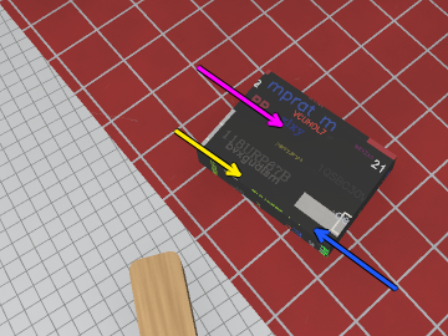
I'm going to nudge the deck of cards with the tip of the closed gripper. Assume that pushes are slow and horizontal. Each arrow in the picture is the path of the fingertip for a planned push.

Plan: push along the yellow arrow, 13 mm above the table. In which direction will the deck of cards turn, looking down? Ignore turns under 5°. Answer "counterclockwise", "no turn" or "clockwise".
counterclockwise
